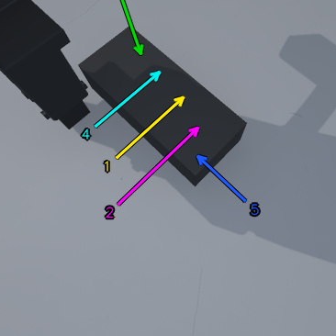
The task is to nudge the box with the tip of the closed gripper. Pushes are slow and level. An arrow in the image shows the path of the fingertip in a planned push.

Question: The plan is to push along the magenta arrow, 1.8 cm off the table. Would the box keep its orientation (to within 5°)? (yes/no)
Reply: no
